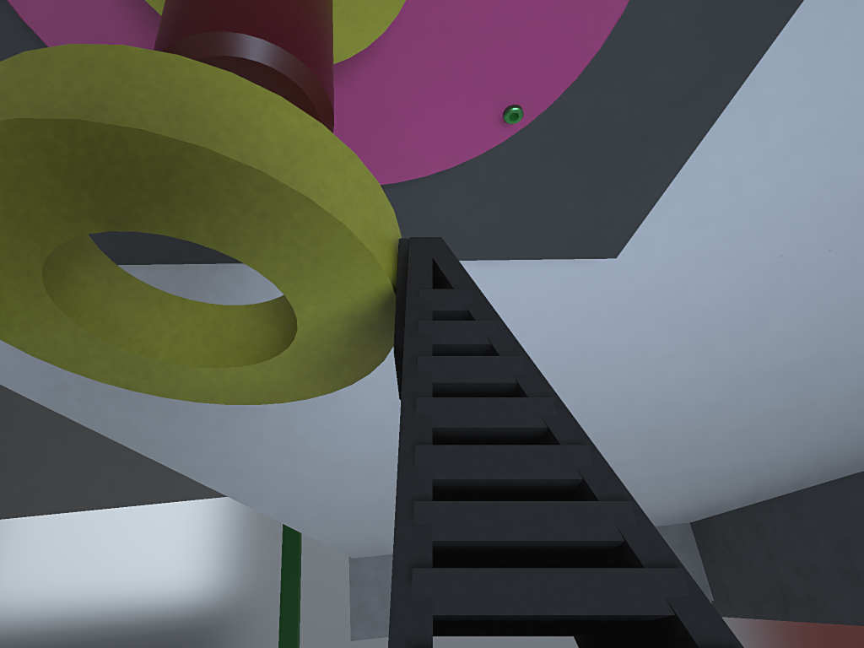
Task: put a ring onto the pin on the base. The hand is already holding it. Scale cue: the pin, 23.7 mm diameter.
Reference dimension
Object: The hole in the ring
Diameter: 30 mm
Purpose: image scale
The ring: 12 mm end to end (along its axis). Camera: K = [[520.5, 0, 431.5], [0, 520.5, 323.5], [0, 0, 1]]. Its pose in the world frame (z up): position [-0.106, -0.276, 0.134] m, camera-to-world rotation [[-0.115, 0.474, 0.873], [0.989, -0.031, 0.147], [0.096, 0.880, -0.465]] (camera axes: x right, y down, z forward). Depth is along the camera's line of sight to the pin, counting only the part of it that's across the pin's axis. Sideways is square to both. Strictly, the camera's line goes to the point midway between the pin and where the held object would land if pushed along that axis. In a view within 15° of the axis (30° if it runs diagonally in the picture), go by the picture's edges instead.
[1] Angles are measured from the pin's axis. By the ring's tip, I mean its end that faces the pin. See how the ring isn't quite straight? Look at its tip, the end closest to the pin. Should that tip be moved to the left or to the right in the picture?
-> Left

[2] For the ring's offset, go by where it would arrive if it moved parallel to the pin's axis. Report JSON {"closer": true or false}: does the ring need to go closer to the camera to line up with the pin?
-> {"closer": true}

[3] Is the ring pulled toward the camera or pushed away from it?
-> pushed

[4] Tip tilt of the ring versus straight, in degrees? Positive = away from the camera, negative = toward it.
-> +3°

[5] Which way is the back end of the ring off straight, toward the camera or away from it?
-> Toward the camera, by 3°.

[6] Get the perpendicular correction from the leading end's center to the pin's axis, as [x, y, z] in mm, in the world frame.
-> [-11.8, 7.4, 0.0]

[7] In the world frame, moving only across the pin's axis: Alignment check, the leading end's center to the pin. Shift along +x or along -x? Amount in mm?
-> -x, 11.8 mm

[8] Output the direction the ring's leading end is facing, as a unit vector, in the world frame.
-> [0.08, 0.11, -0.99]

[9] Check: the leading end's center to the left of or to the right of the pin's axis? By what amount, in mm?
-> Left, 3.6 mm

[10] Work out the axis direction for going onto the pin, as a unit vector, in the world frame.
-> [0.00, 0.00, -1.00]
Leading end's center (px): [201, 243]
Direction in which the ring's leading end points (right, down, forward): [0.00, -0.83, 0.55]

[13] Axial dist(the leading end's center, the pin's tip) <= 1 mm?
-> No
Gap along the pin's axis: 10.5 mm
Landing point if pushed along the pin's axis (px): [208, 187]
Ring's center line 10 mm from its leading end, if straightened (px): [192, 304]
